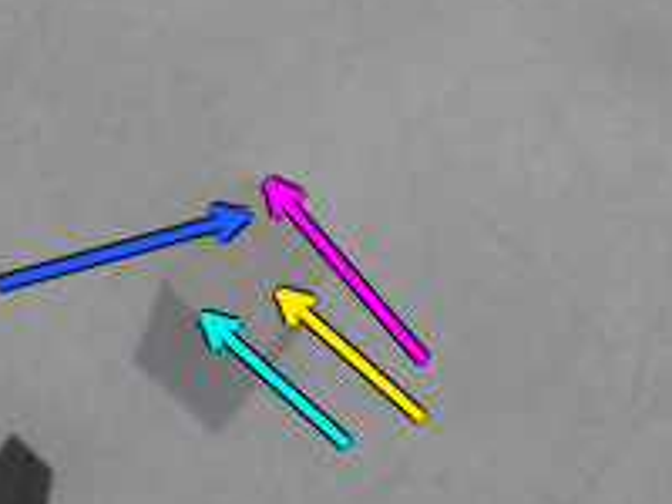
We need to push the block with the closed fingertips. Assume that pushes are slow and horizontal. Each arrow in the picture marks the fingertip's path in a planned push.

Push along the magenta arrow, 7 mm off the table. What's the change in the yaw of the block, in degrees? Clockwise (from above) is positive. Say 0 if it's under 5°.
-56
